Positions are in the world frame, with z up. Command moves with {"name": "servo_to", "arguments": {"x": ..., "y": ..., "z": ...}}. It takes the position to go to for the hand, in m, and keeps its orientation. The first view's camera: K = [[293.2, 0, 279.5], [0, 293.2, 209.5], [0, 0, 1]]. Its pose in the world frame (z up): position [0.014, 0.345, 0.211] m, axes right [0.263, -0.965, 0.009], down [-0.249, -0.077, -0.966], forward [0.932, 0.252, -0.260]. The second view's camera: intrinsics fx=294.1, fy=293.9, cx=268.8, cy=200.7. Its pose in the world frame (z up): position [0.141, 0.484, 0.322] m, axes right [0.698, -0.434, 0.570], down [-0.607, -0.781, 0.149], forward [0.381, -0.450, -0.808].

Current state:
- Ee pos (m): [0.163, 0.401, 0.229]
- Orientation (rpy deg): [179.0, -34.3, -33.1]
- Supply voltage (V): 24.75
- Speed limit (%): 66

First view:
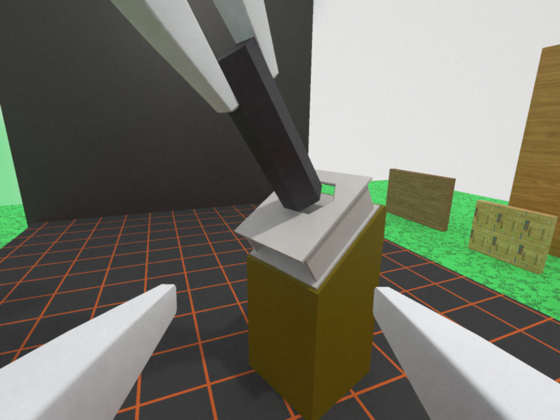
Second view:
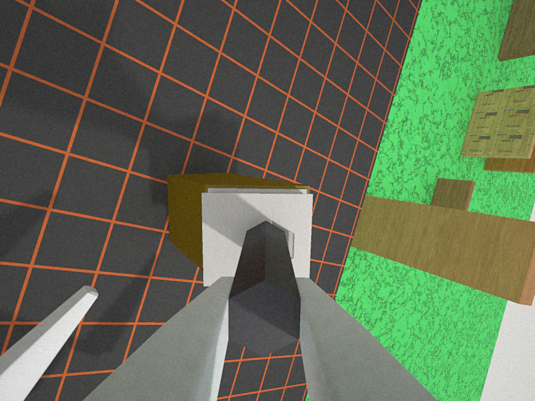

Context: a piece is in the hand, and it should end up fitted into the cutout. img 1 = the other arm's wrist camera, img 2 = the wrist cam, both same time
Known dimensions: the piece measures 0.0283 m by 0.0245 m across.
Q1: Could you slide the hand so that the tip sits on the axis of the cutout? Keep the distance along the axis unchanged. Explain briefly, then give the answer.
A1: Now at [0.163, 0.401, 0.229]
Move by [0.001, -0.005, 0.002]
x: 0.163 + 0.001 = 0.164
y: 0.401 - 0.005 = 0.396
z: 0.229 + 0.002 = 0.231
So: {"name": "servo_to", "arguments": {"x": 0.164, "y": 0.396, "z": 0.231}}

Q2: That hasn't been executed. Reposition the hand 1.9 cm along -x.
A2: {"name": "servo_to", "arguments": {"x": 0.144, "y": 0.401, "z": 0.229}}
